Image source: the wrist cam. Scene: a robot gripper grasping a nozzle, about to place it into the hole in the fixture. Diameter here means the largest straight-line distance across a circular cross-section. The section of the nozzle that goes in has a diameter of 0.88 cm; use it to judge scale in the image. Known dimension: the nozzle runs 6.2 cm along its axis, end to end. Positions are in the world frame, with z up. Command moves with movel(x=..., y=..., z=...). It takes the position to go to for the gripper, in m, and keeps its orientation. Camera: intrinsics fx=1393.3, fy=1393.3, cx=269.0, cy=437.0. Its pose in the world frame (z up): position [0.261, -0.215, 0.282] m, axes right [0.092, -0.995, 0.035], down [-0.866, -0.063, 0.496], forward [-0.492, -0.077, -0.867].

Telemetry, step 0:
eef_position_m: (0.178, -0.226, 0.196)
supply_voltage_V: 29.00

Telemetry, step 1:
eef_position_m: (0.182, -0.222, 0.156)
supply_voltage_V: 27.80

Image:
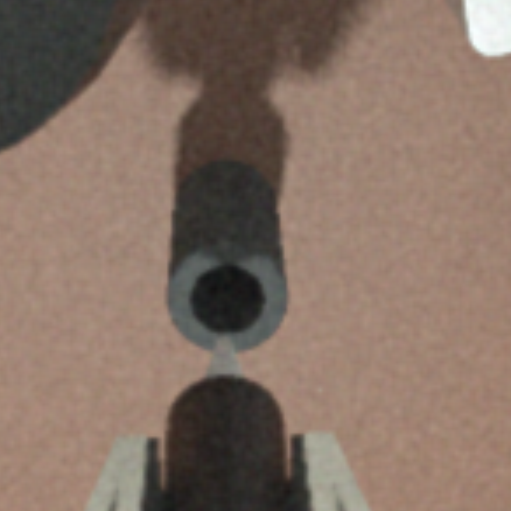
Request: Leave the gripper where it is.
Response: movel(x=0.182, y=-0.222, z=0.156)
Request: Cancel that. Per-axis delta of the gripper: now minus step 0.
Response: (0.004, 0.004, -0.040)
